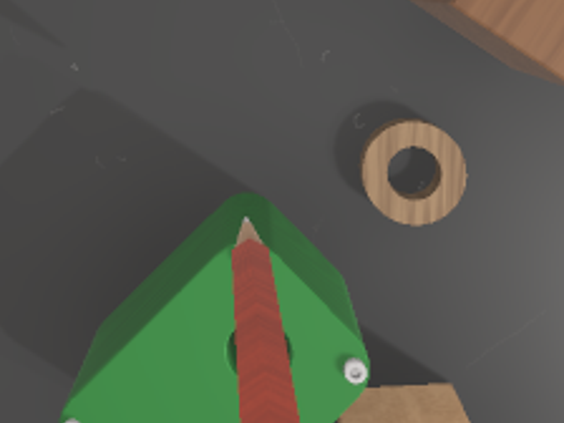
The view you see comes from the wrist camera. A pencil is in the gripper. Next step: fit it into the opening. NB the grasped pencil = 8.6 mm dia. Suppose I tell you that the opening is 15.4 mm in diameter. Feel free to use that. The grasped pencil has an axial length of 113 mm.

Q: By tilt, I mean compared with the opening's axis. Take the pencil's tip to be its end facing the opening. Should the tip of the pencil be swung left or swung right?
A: It should be swung right.

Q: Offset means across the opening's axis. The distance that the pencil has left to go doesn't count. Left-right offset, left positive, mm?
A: 3.0 mm

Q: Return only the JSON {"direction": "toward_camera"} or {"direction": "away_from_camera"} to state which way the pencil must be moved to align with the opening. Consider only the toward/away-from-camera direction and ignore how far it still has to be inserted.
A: {"direction": "away_from_camera"}

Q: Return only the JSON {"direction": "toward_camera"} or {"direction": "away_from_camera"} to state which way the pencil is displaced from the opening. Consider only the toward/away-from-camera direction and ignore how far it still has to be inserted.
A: {"direction": "toward_camera"}
